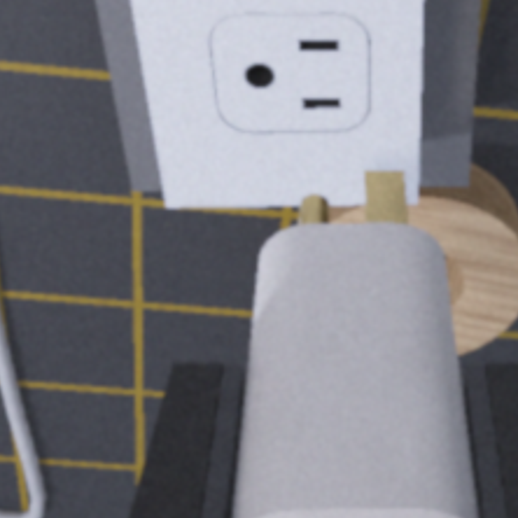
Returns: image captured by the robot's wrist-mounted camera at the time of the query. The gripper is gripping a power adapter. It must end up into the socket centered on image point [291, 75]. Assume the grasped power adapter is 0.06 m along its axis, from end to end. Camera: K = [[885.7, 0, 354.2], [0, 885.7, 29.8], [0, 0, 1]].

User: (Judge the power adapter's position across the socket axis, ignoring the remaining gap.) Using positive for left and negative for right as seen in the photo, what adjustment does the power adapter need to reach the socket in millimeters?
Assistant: +11.3 mm

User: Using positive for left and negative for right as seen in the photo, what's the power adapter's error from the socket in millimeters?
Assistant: -11.3 mm

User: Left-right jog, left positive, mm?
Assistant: 11.3 mm

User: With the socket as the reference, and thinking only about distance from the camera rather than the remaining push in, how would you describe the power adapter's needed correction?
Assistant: Closer to the camera

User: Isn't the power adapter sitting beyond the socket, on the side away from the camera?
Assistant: Yes
